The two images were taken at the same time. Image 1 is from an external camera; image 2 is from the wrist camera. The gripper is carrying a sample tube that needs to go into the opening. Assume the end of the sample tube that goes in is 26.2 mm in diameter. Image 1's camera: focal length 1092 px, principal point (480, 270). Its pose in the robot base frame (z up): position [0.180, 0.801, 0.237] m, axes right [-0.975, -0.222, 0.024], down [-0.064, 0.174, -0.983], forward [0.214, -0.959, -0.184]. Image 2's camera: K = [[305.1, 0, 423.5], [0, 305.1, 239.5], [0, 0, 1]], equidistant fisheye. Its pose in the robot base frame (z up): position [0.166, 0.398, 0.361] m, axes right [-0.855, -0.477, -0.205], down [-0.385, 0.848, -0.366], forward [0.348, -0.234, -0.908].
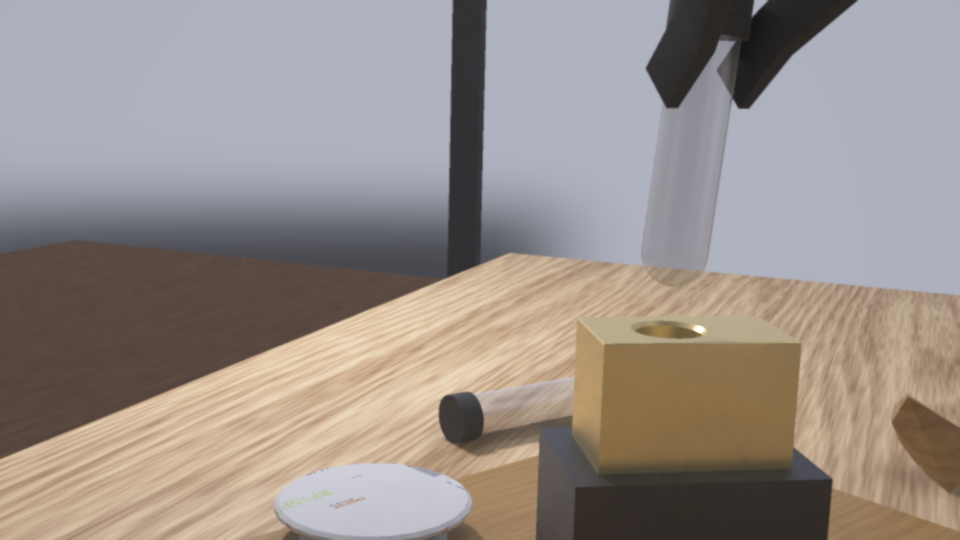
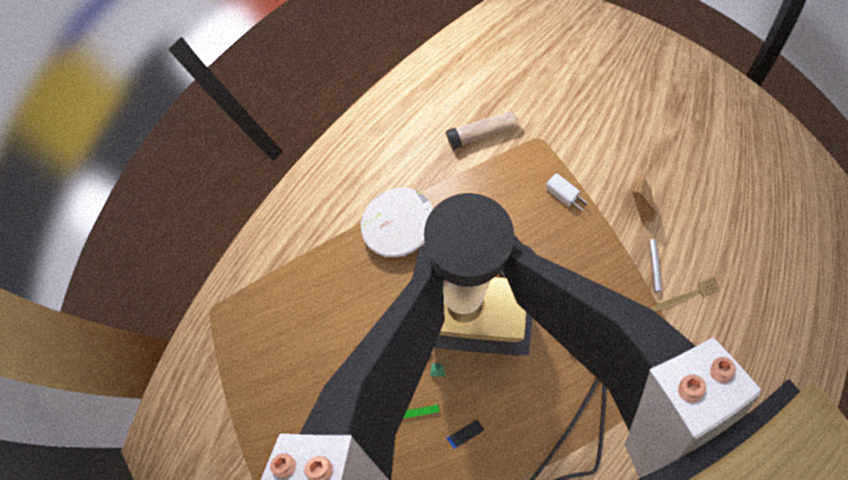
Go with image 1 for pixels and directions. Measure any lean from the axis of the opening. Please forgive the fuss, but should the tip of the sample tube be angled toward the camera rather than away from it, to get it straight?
No
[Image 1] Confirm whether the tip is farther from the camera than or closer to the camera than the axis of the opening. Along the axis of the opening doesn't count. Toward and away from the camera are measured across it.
Farther
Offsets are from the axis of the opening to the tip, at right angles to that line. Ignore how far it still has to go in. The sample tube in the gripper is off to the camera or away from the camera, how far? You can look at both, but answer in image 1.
Away from the camera, 2.0 mm.
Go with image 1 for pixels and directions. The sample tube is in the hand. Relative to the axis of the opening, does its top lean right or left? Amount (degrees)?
Right, 5°
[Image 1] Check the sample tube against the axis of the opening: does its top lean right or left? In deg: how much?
Right, 5°
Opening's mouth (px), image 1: (668, 329)
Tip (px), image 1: (669, 285)
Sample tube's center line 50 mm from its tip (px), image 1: (688, 159)
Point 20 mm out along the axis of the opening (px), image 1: (671, 279)
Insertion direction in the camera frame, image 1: [-0.02, 0.98, 0.18]
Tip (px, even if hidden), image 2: (463, 298)
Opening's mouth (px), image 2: (464, 305)
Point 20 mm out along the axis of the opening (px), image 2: (462, 300)
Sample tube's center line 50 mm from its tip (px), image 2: (465, 279)
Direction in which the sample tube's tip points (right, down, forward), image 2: [0.10, 0.38, 0.92]
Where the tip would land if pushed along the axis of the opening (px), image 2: (465, 302)
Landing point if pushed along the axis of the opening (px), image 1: (667, 328)
